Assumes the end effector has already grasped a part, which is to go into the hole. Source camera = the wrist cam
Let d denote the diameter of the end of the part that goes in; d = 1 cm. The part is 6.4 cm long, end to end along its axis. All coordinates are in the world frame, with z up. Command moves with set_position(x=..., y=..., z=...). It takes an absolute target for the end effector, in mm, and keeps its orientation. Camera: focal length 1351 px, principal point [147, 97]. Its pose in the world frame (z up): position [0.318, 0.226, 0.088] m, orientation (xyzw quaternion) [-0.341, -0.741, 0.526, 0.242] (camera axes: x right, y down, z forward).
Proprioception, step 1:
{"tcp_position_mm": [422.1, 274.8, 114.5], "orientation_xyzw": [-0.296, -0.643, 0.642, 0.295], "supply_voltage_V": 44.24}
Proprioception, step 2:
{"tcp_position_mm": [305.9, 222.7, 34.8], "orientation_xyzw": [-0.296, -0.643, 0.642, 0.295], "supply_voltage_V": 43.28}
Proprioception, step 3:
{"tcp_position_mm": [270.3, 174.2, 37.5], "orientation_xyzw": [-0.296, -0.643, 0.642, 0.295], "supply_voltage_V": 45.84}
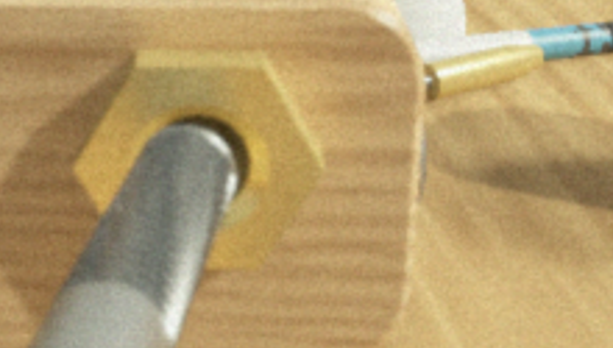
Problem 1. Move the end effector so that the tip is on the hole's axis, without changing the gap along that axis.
set_position(x=269.5, y=175.2, z=34.3)
